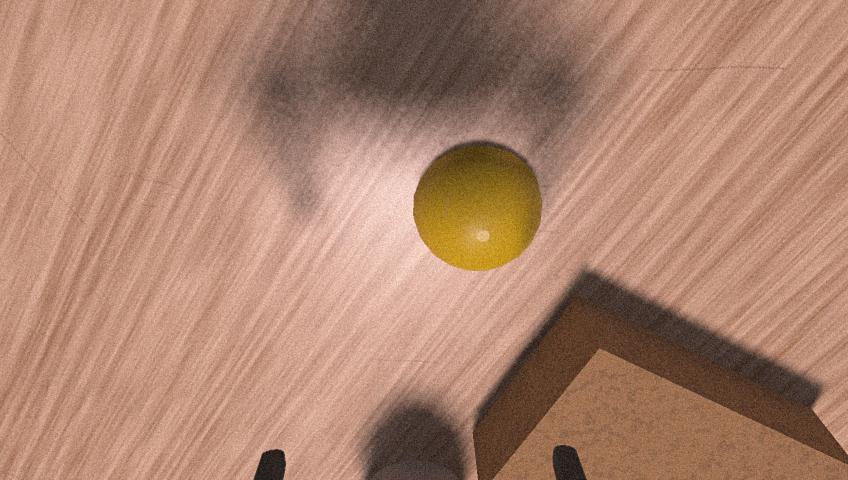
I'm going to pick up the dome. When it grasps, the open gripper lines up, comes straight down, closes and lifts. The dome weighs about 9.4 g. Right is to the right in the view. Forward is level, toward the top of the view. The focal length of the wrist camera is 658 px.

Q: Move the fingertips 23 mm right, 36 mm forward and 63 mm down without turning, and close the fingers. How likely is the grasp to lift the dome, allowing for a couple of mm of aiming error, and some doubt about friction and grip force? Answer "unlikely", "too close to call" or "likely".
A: too close to call
